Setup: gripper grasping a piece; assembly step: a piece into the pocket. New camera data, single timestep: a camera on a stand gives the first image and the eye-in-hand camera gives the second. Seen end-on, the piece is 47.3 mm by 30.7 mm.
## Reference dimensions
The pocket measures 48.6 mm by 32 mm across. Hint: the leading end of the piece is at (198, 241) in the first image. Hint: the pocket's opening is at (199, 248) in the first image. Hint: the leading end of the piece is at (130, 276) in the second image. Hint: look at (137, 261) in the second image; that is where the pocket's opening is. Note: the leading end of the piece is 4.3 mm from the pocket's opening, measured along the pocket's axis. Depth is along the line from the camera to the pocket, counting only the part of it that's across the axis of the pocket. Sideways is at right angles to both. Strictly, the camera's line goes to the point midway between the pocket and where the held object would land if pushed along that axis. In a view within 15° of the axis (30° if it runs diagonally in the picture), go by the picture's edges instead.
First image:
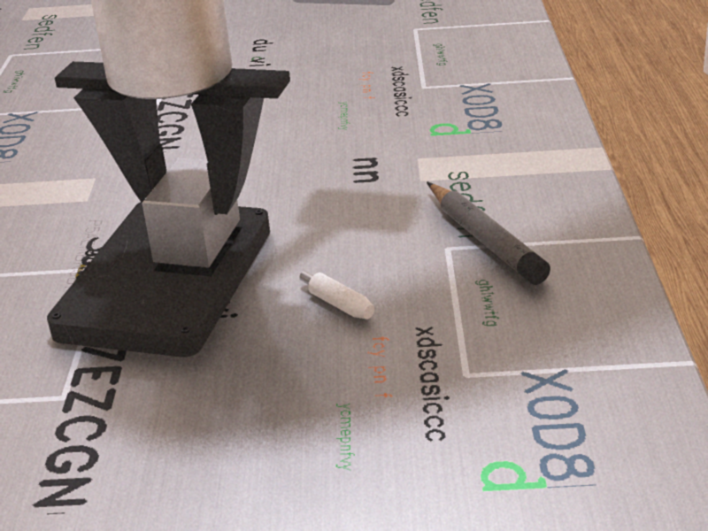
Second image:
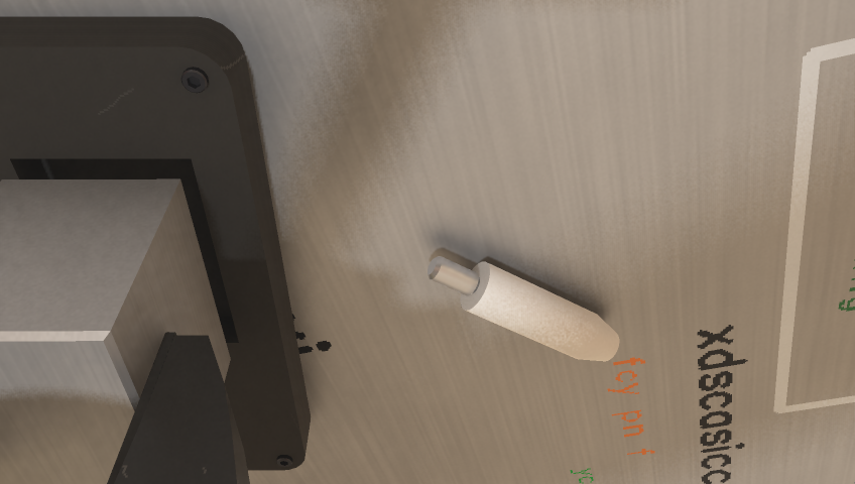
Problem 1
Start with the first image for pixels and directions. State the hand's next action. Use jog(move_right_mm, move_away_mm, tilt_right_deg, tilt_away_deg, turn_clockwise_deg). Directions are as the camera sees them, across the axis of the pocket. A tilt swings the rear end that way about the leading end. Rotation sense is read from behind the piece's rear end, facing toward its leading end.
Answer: jog(0.0, 0.1, 0, 0, 0)
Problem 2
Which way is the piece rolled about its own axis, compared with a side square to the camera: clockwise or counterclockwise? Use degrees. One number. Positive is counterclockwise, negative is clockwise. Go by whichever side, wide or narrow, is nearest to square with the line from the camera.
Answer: -26
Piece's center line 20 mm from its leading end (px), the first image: (192, 209)
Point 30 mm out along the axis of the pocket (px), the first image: (191, 199)
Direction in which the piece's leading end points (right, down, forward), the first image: [0.06, 0.83, 0.55]
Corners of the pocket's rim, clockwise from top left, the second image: (9, 158), (191, 158), (238, 342), (94, 343)
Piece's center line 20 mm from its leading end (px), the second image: (93, 355)
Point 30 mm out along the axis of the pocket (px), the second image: (80, 381)
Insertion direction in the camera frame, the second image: [0.00, -0.64, 0.77]
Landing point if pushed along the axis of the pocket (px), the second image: (137, 261)
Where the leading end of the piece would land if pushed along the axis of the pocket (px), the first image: (199, 248)
